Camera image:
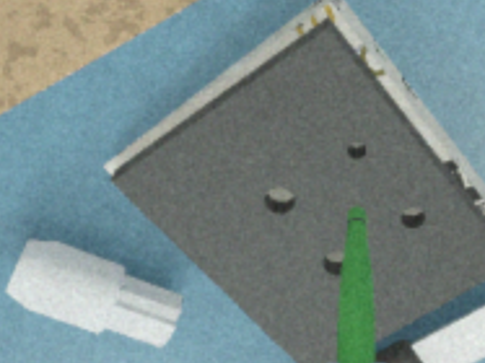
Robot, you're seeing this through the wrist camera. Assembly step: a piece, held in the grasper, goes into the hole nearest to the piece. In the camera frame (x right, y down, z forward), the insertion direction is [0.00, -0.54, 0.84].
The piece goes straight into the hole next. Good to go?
Yes. It's lined up and straight, so slide it straight in.
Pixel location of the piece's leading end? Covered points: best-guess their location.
[356, 214]
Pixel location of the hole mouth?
[356, 151]
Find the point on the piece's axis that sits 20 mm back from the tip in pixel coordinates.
[356, 275]
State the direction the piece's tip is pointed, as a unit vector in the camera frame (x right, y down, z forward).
[0.00, -0.54, 0.84]
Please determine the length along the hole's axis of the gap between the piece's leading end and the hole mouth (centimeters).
2.59
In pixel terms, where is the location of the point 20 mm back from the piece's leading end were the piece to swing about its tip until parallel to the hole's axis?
[356, 275]
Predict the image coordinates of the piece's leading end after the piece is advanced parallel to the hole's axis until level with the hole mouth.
[356, 150]
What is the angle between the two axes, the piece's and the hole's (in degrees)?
0.1
